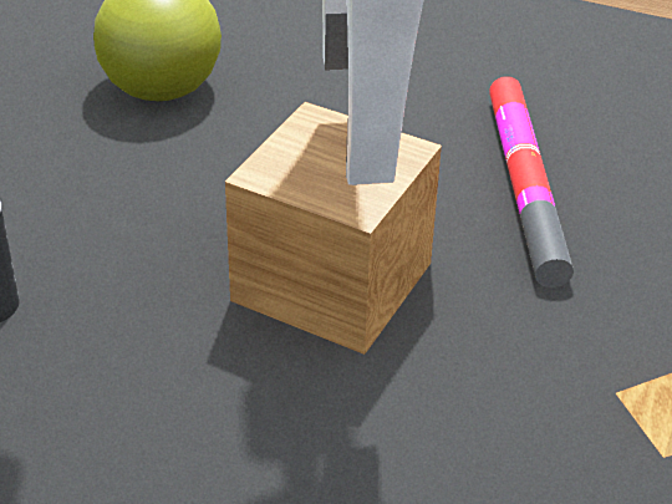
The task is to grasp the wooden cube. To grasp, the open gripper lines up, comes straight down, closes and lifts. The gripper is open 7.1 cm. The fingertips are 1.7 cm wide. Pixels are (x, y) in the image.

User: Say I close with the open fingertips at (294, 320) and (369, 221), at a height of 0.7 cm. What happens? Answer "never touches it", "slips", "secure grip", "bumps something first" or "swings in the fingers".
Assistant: secure grip
